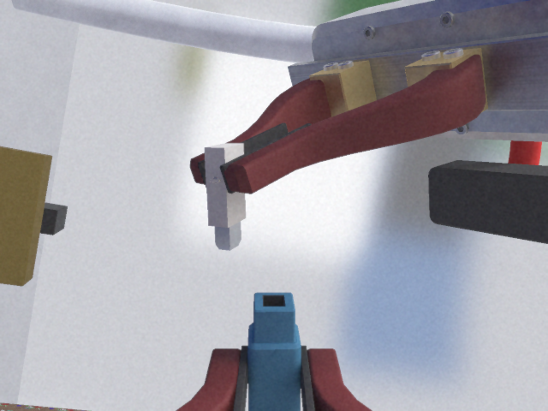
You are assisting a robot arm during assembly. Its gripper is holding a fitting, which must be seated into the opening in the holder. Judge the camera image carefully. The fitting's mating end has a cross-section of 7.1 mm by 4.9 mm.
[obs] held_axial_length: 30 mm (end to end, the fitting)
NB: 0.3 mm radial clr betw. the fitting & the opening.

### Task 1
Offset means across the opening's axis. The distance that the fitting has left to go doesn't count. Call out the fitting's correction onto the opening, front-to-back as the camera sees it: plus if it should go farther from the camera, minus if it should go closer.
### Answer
-19.7 mm
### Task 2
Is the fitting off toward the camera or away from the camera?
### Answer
away from the camera
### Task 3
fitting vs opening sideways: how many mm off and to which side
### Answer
12.2 mm, left
